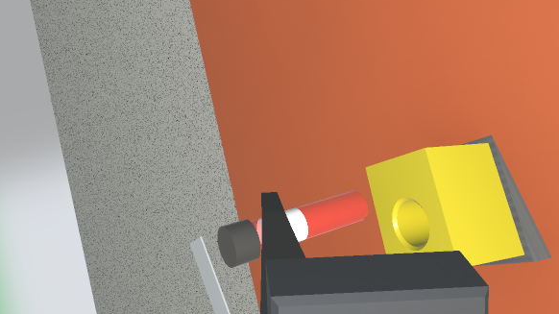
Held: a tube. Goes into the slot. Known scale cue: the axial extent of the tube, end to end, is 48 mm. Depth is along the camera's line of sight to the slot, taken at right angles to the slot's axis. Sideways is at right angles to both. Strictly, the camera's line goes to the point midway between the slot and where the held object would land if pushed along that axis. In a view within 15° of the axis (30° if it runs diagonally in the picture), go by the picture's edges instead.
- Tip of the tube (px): (359, 204)
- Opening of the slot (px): (410, 223)
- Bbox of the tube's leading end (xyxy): [350, 191, 368, 218]
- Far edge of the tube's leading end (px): (351, 206)
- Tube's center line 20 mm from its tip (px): (308, 220)
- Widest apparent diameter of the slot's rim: 48 px
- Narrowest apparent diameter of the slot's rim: 30 px
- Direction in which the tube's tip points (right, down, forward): [0.88, -0.10, 0.46]
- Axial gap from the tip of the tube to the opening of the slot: 2.7 mm
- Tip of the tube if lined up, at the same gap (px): (402, 224)
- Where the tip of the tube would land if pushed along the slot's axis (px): (365, 204)
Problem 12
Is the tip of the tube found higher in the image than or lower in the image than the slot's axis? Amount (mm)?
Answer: 7.4 mm higher
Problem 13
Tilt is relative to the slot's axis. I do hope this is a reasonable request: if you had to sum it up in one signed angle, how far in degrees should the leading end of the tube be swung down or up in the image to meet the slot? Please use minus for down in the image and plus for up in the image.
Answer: -8°
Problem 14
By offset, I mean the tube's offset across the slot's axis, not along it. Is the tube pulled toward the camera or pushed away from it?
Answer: pushed
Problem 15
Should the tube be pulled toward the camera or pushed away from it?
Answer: pulled
